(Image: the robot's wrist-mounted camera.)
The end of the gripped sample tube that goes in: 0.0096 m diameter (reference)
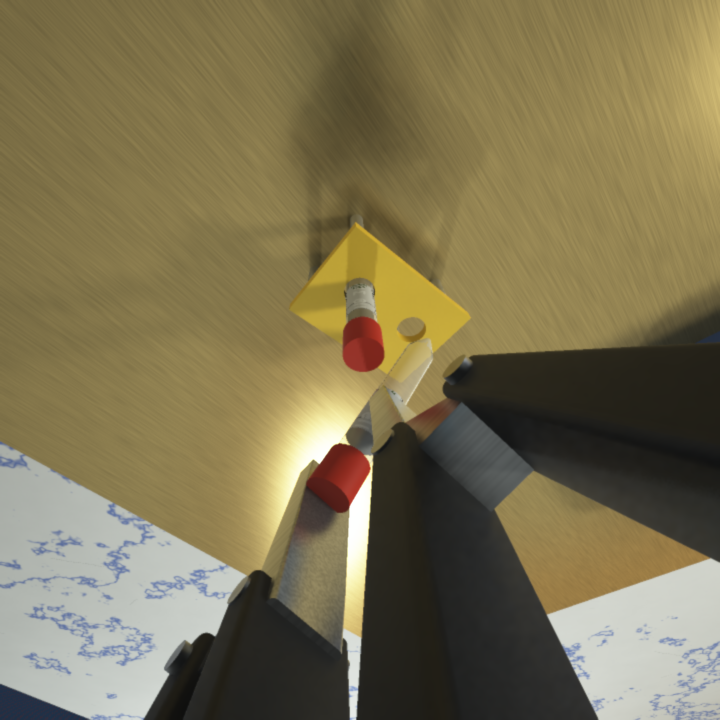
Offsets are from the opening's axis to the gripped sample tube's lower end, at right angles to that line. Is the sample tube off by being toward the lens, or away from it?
Toward the lens, 0.9 mm.
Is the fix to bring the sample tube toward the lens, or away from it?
Away from the lens, 0.9 mm.
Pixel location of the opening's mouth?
(411, 329)
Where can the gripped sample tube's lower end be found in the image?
(427, 340)
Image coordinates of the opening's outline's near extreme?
(408, 317)
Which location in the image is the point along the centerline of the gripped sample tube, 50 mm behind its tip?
(364, 437)
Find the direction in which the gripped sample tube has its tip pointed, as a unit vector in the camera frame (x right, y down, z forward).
[0.44, -0.54, 0.72]
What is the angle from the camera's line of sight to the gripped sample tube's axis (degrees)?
37°
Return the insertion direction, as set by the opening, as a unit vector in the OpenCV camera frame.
[-0.03, -0.57, 0.82]
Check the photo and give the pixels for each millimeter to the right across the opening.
2.7
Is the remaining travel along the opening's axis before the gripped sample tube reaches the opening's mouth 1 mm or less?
No
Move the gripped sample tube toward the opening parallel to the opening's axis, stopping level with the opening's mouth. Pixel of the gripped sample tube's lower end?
(422, 324)
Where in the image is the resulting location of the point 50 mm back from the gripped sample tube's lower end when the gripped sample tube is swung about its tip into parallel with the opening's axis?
(459, 448)
